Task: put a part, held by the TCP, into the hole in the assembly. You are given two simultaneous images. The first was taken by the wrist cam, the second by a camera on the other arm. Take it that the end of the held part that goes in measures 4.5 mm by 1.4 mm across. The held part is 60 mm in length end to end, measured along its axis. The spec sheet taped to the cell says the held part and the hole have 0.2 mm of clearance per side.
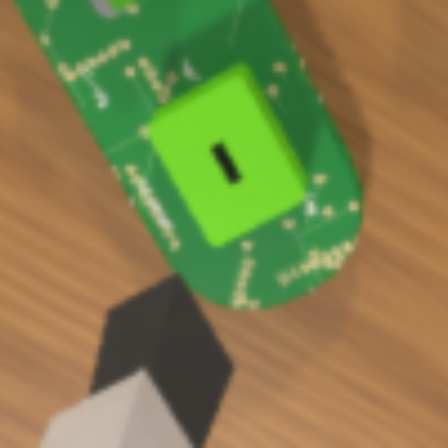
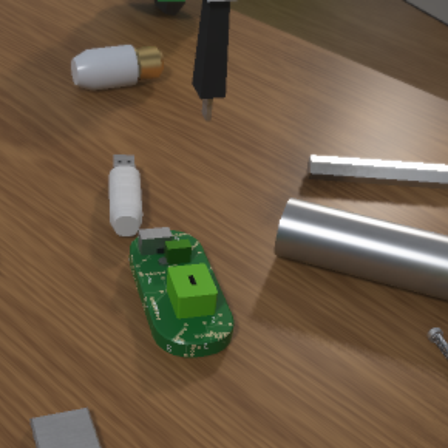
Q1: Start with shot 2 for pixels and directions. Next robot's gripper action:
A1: It's lined up and straight, so guide it straight in.
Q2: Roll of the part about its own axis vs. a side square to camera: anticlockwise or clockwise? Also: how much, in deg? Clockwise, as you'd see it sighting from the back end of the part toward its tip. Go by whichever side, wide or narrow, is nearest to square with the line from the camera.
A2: Hard to tell from this view: probably between 16° clockwise and 25° anticlockwise. I'd look again from closer, or from another side.
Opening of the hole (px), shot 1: [226, 163]
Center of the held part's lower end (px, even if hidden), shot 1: [180, 309]
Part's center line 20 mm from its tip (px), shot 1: [154, 394]
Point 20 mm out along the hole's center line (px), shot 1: [212, 208]
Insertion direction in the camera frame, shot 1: [0.02, -0.46, 0.89]
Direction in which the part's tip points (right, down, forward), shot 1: [0.02, -0.46, 0.89]
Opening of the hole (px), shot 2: [192, 280]
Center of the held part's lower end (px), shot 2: [206, 117]
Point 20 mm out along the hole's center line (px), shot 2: [196, 225]
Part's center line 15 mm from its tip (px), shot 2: [211, 61]
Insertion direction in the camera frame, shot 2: [-0.03, 0.71, 0.70]
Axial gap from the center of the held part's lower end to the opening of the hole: 53.9 mm
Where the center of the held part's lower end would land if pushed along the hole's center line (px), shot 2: [192, 279]
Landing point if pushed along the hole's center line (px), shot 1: [226, 163]
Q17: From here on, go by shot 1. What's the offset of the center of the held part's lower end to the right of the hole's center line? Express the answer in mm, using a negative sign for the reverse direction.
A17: 0.0
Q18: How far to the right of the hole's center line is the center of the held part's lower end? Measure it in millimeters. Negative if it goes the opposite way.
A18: 0.0
